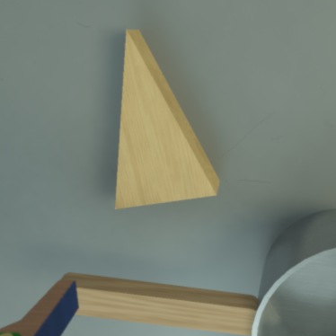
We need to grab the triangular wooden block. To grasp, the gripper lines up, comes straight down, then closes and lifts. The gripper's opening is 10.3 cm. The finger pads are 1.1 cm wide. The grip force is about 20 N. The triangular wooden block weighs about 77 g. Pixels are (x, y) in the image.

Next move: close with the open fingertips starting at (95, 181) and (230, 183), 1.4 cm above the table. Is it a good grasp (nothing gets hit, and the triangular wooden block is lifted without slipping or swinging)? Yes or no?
Yes
